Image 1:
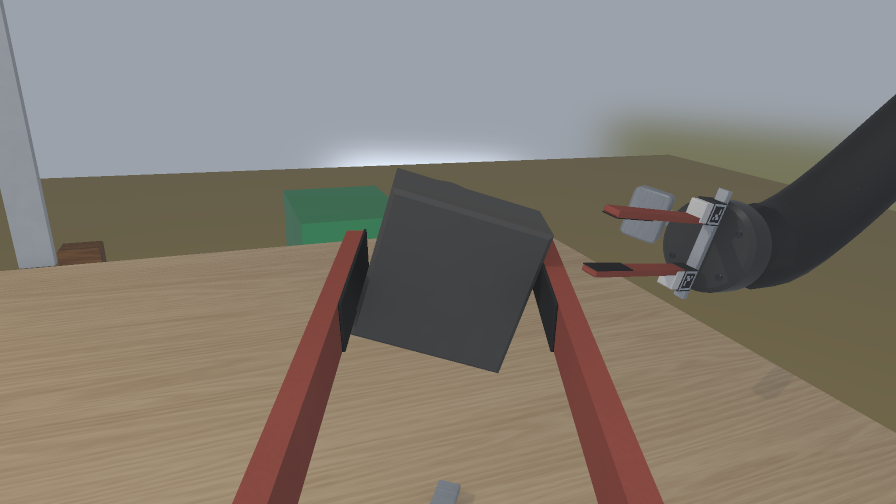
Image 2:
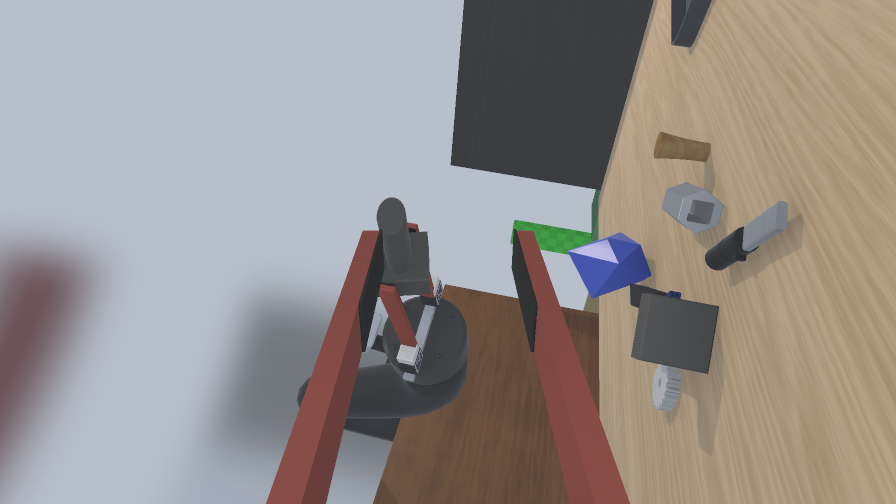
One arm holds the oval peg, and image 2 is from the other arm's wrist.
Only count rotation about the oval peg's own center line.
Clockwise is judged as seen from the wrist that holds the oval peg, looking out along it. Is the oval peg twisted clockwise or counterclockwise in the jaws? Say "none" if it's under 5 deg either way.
Clockwise

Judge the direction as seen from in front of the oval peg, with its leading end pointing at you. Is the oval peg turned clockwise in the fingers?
No

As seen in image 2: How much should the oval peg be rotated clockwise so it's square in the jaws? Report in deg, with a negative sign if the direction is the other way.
18
